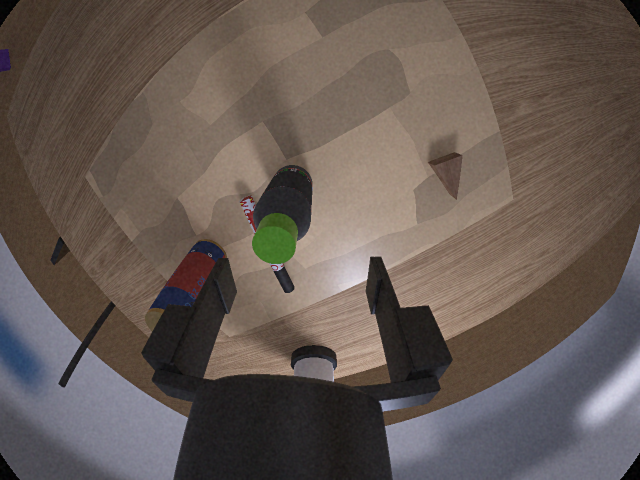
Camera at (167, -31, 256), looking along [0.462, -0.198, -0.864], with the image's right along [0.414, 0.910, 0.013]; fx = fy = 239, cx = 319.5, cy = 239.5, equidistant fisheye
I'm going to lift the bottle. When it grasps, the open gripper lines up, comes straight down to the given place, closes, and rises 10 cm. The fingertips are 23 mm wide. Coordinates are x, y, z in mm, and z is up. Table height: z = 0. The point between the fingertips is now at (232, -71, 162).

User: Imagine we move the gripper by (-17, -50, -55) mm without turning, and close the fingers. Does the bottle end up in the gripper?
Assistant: No
